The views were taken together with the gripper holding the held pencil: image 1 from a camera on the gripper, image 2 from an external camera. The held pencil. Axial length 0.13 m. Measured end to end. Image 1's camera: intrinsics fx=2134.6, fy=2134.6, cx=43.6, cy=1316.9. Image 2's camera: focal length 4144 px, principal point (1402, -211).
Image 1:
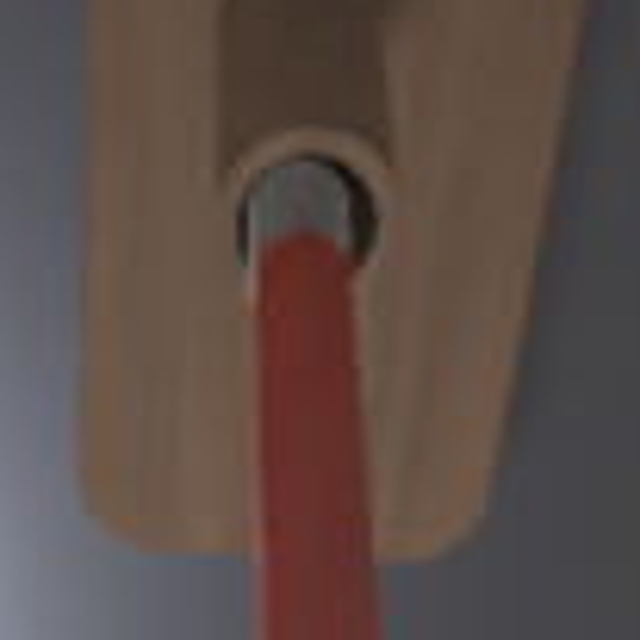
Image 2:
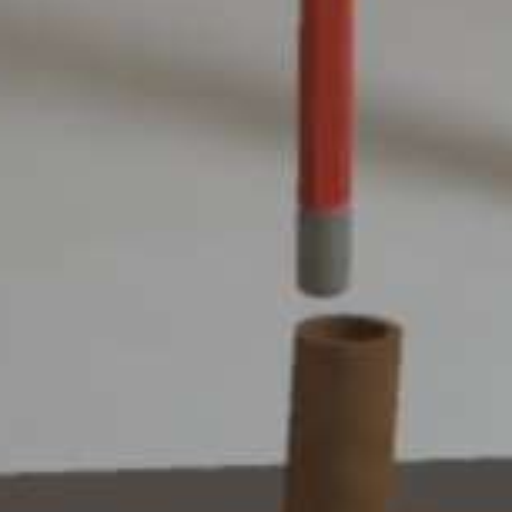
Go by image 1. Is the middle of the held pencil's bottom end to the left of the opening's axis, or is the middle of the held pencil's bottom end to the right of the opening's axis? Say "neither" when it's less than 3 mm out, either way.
neither

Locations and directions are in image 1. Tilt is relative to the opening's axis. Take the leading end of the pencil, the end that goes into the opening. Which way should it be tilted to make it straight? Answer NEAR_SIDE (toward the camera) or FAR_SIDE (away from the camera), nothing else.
NEAR_SIDE

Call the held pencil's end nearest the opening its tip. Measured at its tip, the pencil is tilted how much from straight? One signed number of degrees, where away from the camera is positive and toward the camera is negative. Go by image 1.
+3°

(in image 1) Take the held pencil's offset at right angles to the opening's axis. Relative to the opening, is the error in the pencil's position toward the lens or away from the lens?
Toward the lens

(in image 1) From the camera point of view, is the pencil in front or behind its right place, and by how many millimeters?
In front, 4.3 mm

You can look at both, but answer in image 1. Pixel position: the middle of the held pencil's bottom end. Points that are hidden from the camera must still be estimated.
(297, 206)

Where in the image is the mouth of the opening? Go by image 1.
(306, 227)

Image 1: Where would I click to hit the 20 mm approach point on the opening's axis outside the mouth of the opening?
(311, 354)

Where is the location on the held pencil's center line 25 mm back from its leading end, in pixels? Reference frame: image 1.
(304, 354)

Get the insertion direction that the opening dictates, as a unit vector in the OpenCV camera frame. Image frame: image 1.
[0.06, -0.78, 0.63]

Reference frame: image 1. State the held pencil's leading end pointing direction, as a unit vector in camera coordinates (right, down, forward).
[0.06, -0.74, 0.67]

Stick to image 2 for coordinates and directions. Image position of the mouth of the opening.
(348, 329)

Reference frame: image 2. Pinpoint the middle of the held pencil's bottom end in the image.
(322, 291)

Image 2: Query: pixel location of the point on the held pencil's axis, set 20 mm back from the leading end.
(324, 153)

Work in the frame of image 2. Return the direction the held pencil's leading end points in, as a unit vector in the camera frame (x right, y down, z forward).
[-0.06, 0.98, 0.19]

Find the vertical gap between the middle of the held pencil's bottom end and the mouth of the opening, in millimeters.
6.0

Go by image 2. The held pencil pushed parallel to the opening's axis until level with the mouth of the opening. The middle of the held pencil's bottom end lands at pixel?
(320, 333)

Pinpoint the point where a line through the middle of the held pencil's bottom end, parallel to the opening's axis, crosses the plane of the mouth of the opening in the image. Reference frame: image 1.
(295, 171)
